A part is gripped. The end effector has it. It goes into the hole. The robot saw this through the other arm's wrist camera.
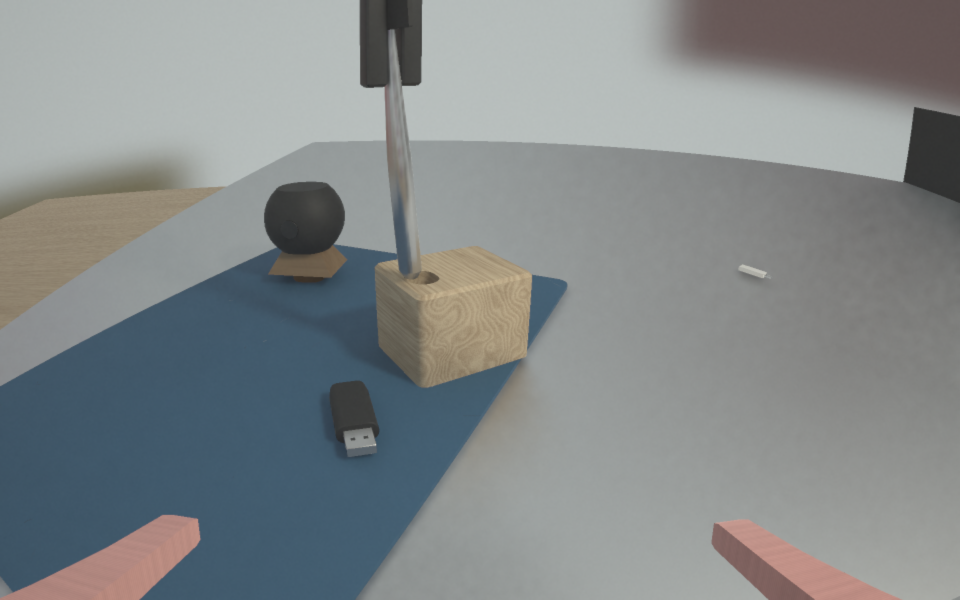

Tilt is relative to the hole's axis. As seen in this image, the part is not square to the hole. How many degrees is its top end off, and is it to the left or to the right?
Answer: 5 degrees, to the left

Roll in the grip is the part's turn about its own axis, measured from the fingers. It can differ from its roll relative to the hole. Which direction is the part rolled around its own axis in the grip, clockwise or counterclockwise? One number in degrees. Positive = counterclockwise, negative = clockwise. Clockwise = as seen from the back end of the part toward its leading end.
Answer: 13

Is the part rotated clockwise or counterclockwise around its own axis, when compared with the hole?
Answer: Counterclockwise

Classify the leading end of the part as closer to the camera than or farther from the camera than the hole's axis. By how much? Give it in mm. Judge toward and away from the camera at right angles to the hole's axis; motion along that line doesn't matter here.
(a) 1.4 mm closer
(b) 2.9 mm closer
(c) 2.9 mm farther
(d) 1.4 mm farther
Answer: b

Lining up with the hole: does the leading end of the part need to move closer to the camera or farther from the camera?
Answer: Farther

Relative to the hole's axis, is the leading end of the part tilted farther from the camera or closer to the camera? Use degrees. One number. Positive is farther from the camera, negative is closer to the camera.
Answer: 3

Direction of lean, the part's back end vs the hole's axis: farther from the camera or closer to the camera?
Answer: Closer
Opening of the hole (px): [421, 277]
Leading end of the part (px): [411, 276]
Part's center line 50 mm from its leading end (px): [400, 174]
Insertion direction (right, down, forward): [-0.02, 0.92, 0.39]
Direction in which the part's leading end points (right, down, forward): [0.05, 0.90, 0.44]
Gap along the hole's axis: 1.6 mm
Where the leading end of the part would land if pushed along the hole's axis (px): [411, 279]
